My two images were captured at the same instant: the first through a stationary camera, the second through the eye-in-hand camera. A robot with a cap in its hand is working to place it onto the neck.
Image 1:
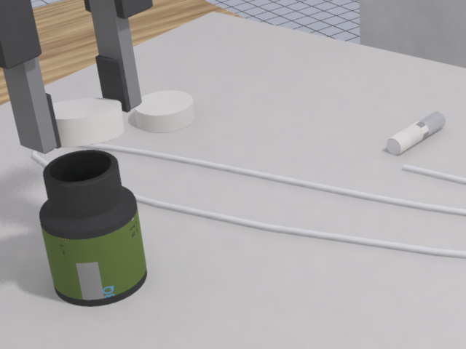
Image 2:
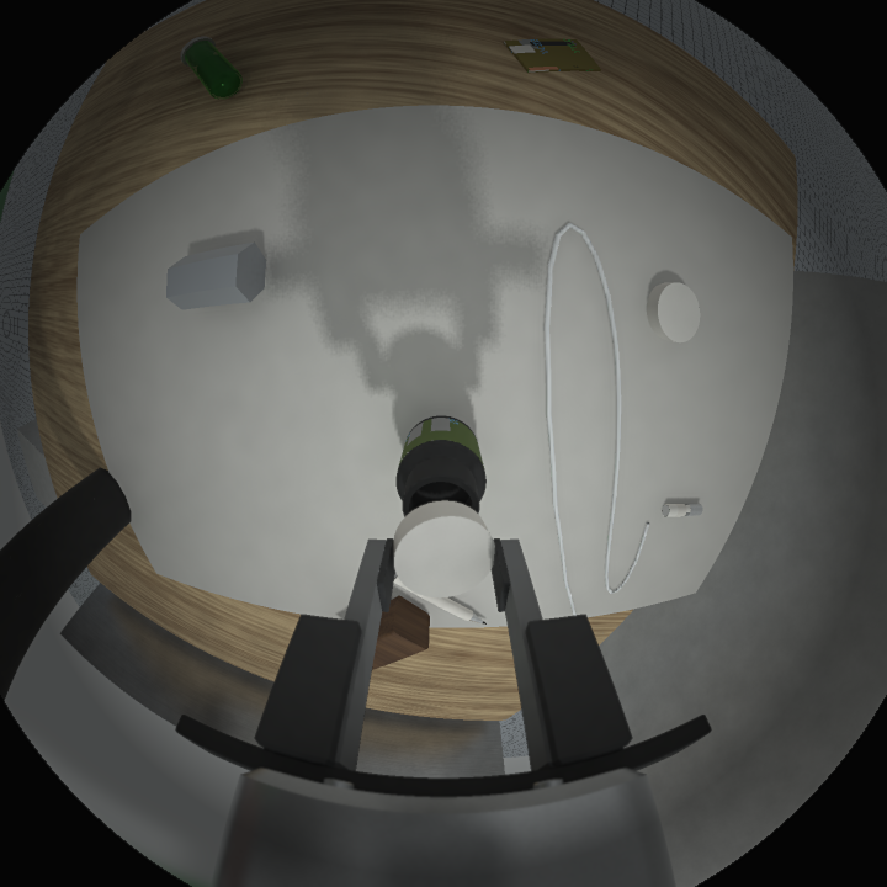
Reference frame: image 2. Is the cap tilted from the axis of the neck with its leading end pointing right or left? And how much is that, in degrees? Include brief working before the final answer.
Leading end at (441, 542)
10 mm back along its center line: (445, 557)
If it were straight, that would be at (440, 560)
The difference has a component of 4.1 px right
At about 2.71 px/mm, that's 4.1 / 2.71 = 1.5 mm
Its tail end leans asin(1.5 / 10) = 9° that way, so its leading end points left
Answer: 9 deg left
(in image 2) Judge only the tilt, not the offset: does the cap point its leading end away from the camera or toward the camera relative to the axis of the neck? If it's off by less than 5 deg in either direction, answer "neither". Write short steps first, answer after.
Leading end at (441, 542)
10 mm back along its center line: (445, 557)
If it were straight, that would be at (440, 560)
The difference has a component of 2.4 px toward the camera
At about 1.91 px/mm, that's 2.4 / 1.91 = 1.3 mm
Its tail end leans asin(1.3 / 10) = 7° that way, so its leading end points away from the camera
Answer: away
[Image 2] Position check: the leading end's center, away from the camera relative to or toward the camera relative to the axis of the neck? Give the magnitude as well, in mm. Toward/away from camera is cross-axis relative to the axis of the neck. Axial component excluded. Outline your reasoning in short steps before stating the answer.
Image 2: leading end at (441, 542), neck at (440, 509)
Image 1: leading end at (81, 135), neck at (80, 166)
Let g be the gap along the axis, d the offset away from image 2's camera, and s the offset to the right in image 2
s ≈ 0.2 mm
In image 2 it looks 13.4 mm out along the axis: 0.57 g + 0.82 d = 13.4
In image 1 it looks 13.4 mm out along the axis: 0.89 g - 0.37 d + 0.27 s = 13.4
Solving: g = 16.9 mm, d = 4.6 mm
Answer: 4.6 mm away
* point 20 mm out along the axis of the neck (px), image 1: (73, 126)
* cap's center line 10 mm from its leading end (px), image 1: (78, 113)
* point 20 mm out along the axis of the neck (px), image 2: (440, 539)
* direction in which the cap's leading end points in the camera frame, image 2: [-0.15, -0.27, 0.95]
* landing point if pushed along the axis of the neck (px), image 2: (441, 517)
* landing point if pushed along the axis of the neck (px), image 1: (87, 169)
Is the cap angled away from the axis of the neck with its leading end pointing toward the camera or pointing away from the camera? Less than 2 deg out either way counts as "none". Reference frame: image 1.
toward
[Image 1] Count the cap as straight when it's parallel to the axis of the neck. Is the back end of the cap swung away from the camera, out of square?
Yes
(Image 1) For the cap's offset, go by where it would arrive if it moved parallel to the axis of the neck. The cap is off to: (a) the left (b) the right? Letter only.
b
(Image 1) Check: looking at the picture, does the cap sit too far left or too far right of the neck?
Too far right
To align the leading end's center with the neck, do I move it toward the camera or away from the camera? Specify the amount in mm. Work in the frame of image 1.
3.5 mm away
